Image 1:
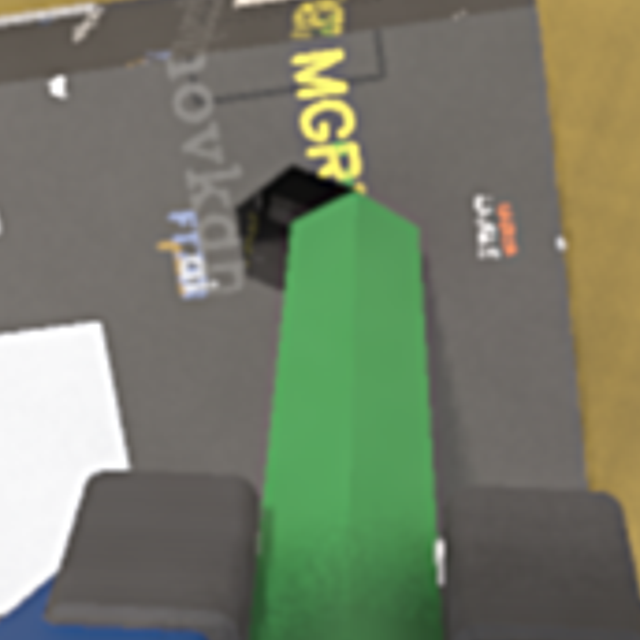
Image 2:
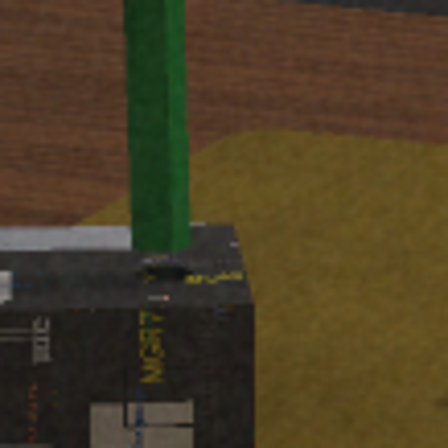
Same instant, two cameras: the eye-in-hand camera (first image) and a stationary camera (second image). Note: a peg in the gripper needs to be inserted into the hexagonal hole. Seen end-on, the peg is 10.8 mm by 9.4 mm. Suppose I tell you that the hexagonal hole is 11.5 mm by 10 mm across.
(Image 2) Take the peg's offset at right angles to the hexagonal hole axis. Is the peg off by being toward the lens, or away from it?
Toward the lens, 4 mm.
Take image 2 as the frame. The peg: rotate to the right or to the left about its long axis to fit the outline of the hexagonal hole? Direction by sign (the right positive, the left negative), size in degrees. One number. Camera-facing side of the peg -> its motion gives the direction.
10
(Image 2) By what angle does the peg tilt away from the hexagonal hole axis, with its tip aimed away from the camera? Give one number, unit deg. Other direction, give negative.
0
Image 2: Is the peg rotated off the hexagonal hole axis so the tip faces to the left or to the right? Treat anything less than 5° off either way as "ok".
ok
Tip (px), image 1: (353, 260)
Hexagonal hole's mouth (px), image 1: (303, 234)
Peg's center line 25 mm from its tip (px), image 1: (350, 387)
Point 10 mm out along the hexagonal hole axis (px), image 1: (298, 274)
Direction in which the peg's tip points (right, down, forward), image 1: [0.05, -0.44, 0.89]
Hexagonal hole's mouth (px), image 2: (163, 273)
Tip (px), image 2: (161, 245)
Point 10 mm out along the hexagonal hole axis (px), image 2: (163, 221)
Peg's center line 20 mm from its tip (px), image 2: (158, 139)
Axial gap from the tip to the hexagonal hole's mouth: 6 mm
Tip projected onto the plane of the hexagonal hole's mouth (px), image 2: (161, 280)
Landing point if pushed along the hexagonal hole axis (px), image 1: (354, 234)
